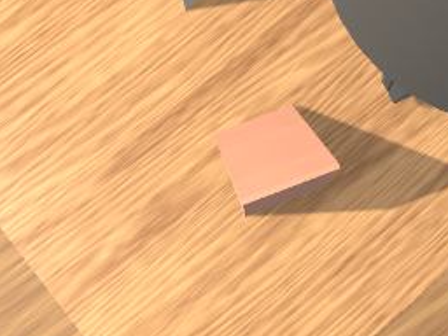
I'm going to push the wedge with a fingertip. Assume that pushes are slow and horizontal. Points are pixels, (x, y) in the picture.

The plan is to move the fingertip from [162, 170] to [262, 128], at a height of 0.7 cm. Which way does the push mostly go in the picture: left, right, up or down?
right

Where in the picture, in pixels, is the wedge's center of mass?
[274, 165]

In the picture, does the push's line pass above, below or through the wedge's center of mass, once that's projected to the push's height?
Above it

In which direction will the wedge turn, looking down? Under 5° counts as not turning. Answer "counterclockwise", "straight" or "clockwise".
clockwise
